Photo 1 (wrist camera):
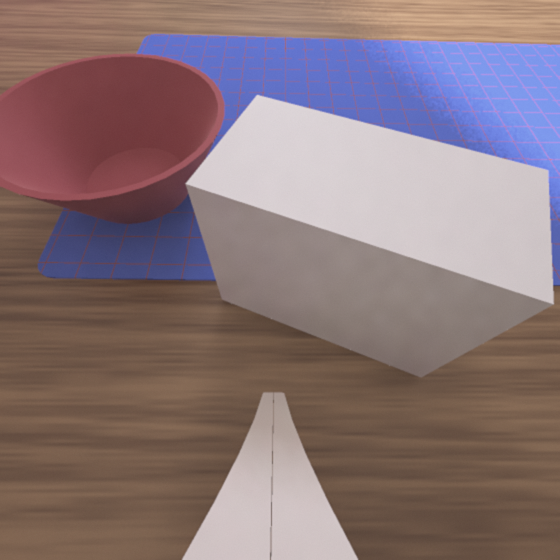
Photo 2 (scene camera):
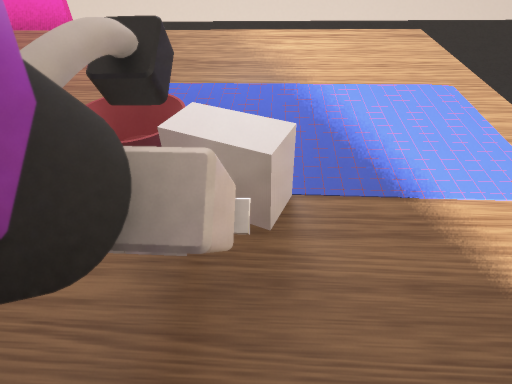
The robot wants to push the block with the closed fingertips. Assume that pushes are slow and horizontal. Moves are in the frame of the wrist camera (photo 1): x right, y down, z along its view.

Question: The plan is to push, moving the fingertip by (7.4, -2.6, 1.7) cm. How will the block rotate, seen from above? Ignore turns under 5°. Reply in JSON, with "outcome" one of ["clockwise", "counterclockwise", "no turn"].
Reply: {"outcome": "counterclockwise"}
